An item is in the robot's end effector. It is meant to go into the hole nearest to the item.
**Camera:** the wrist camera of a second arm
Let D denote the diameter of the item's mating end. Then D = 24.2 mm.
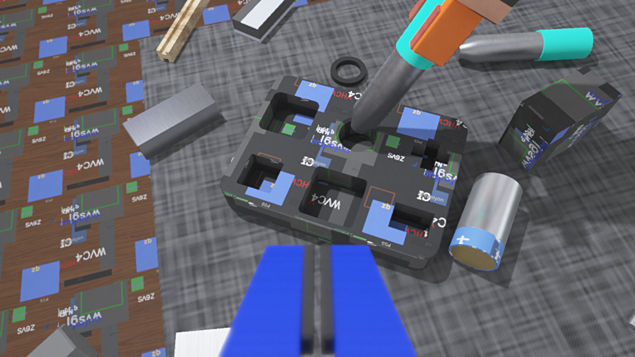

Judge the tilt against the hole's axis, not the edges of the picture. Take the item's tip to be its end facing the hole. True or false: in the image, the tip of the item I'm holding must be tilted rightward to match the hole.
True
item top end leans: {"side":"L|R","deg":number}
{"side":"R","deg":26}
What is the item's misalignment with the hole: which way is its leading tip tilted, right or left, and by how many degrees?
Left, 26 degrees
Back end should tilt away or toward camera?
toward
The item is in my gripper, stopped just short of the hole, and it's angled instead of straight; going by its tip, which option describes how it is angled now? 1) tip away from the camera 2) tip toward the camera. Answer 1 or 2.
2
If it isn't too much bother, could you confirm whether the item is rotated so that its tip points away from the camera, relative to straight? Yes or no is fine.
No
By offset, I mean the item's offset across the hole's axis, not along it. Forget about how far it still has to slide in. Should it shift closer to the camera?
No
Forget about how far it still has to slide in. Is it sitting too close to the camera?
Yes
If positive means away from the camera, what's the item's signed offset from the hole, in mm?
-1.5 mm
